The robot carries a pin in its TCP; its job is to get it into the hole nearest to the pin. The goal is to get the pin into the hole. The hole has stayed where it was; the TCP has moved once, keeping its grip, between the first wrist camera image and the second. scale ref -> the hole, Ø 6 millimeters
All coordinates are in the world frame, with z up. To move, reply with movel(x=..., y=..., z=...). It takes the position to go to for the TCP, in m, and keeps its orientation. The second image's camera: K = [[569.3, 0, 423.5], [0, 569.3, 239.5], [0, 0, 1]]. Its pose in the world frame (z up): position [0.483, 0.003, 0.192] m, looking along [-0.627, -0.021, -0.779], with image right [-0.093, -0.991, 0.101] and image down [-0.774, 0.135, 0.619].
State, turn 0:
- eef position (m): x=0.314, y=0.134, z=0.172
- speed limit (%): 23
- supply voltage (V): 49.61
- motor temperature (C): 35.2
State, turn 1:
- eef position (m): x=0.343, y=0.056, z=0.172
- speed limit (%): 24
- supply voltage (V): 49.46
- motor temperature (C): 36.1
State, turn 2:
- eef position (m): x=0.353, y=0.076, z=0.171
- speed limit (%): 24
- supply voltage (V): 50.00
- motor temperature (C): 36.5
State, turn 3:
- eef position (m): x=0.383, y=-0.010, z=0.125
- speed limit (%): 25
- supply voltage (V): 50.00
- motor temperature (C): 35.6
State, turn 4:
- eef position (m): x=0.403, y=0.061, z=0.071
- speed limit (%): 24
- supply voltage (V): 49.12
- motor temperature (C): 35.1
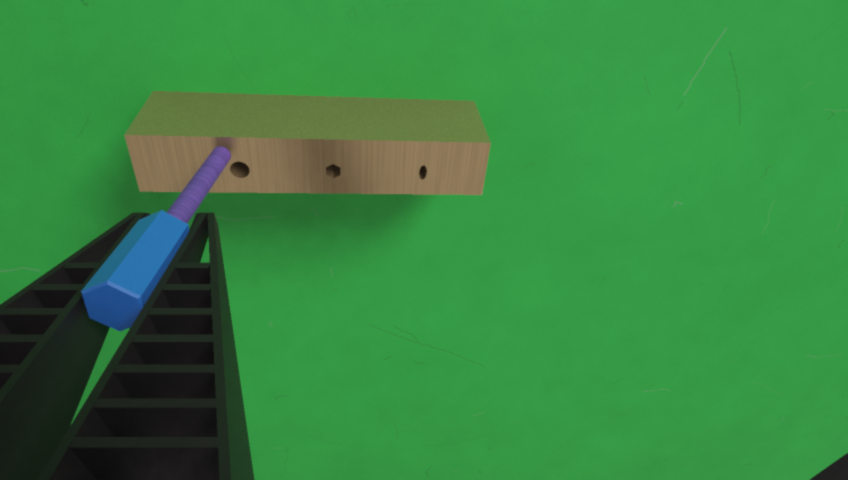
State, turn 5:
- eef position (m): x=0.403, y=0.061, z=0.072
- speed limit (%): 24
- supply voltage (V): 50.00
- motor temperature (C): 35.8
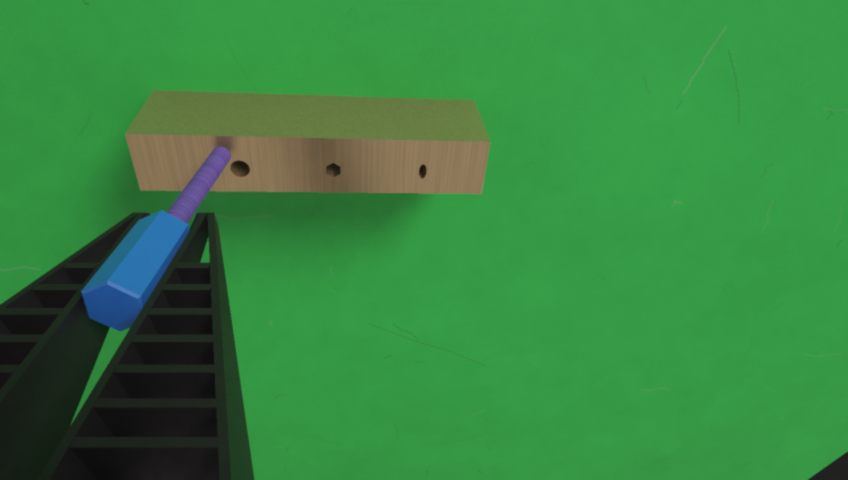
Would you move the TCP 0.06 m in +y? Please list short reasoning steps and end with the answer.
Now at x=0.403, y=0.061, z=0.072
Move by x=0.000, y=0.060, z=0.000
x: 0.403 + 0.000 = 0.403
y: 0.061 + 0.060 = 0.121
z: 0.072 + 0.000 = 0.072
Answer: movel(x=0.403, y=0.121, z=0.072)
